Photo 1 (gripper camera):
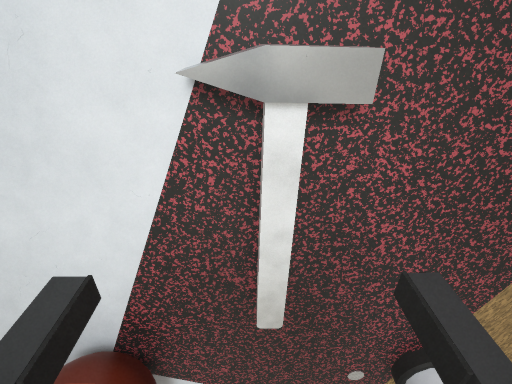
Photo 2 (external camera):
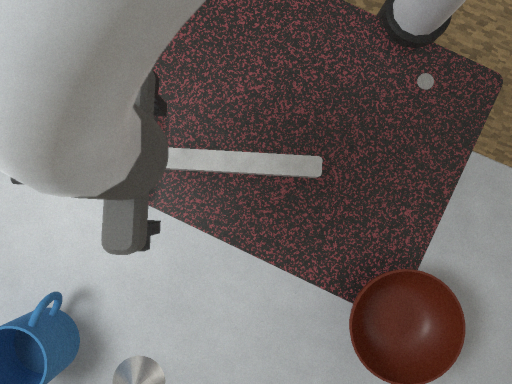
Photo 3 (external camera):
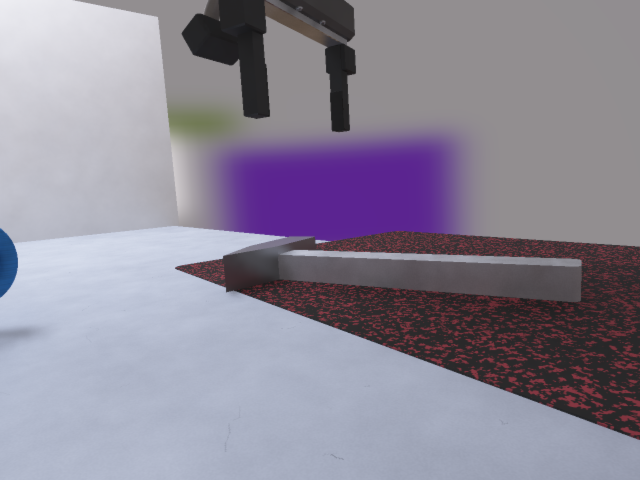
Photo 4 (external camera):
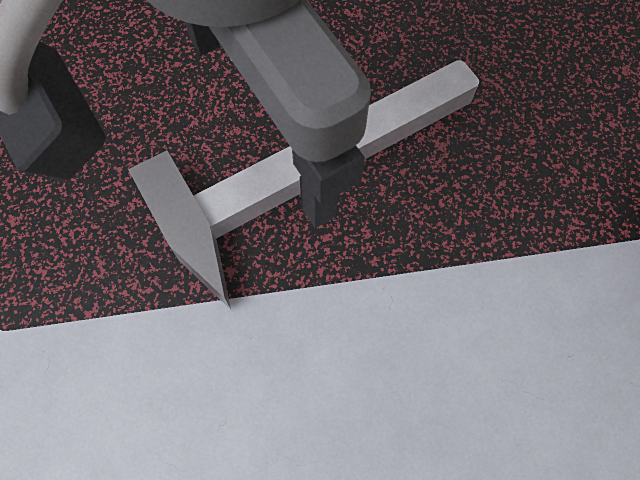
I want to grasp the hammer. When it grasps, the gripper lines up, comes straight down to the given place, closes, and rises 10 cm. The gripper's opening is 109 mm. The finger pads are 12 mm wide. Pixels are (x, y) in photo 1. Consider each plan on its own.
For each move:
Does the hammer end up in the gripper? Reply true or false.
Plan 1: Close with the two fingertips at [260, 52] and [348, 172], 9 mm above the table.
false
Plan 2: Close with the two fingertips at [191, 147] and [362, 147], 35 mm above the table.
false
